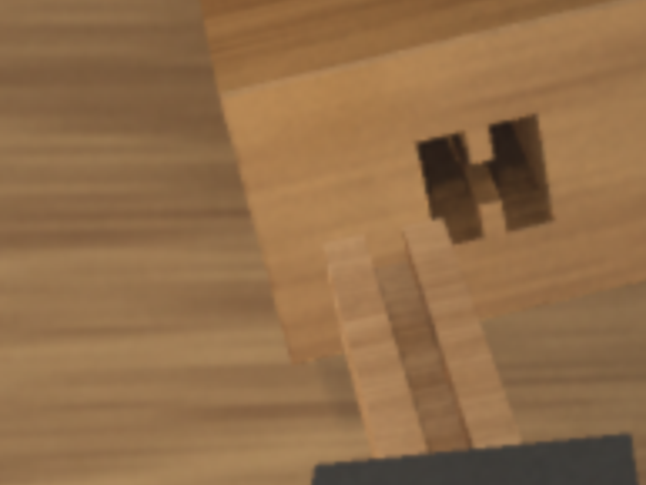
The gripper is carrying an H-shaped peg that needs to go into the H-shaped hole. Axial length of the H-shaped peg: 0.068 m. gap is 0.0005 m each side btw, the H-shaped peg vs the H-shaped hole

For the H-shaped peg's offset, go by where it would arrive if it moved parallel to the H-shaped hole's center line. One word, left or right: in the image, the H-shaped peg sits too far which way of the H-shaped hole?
left

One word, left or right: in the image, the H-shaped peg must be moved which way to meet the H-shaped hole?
right

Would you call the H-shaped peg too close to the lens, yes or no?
Yes

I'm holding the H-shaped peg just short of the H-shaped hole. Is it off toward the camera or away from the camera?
It's off toward the camera.

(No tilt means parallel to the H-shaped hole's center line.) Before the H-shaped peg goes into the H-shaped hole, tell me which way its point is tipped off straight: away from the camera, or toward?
Toward
